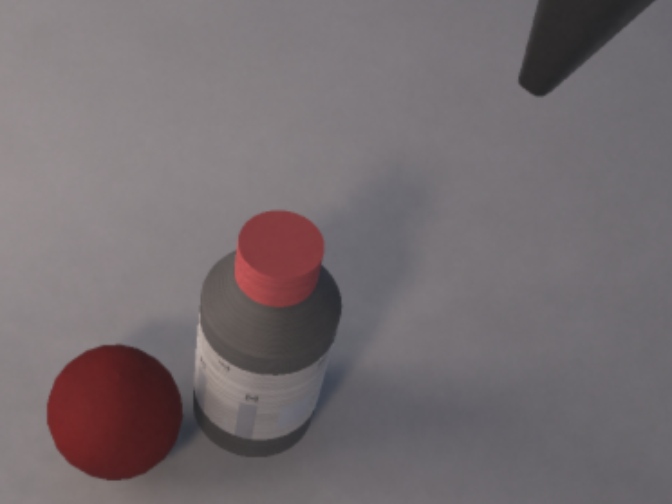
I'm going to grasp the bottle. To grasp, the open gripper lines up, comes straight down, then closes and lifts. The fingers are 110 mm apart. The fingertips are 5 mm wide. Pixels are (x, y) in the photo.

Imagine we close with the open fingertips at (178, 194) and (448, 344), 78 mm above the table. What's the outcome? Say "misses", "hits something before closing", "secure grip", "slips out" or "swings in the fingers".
slips out
